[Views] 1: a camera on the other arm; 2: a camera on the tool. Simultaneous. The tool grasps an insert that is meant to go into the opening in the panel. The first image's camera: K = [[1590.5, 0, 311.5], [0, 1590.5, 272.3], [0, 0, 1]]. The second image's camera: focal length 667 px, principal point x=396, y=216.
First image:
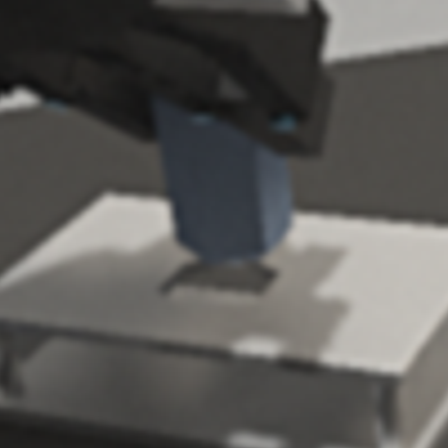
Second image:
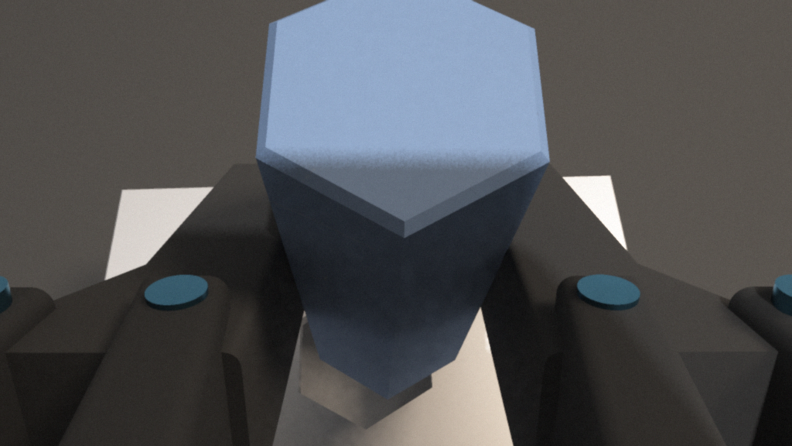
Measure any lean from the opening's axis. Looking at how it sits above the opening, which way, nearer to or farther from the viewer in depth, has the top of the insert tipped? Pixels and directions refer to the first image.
Toward the viewer
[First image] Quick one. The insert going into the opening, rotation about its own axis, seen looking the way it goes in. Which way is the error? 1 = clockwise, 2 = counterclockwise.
1
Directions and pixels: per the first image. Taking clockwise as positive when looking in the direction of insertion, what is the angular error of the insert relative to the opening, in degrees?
2°
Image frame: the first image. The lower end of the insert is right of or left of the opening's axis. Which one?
Right
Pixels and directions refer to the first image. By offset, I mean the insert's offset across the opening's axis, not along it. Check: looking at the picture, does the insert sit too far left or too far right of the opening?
Too far right
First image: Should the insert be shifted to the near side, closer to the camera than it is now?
No
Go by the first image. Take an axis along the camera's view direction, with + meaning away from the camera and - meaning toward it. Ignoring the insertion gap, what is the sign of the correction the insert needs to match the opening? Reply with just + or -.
+
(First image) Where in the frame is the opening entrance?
x=219, y=281
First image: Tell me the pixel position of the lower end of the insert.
x=235, y=237
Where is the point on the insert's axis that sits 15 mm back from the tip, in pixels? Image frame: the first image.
x=225, y=173
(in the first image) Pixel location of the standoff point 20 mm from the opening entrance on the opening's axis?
x=207, y=194
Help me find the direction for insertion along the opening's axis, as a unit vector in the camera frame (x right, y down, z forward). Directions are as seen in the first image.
[0.09, 0.89, 0.44]
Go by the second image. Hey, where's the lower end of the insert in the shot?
x=387, y=323
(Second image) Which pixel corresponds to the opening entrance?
x=364, y=352
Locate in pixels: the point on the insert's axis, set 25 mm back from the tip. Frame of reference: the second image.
x=391, y=269
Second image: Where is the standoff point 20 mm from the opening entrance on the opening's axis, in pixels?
x=359, y=310
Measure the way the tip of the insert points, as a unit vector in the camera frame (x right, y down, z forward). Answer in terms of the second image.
[-0.03, 0.42, 0.91]
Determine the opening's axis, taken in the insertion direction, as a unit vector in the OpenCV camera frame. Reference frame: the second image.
[0.00, 0.49, 0.87]
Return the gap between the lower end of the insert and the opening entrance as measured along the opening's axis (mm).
9.9
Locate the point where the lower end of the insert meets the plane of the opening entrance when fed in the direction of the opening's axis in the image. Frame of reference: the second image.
x=388, y=342
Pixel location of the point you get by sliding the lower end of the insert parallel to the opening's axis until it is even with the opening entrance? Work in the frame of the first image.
x=240, y=279
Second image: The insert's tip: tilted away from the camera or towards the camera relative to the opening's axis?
Away
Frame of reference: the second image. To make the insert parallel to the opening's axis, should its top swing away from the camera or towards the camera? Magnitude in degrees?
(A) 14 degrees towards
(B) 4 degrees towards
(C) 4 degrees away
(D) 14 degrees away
C
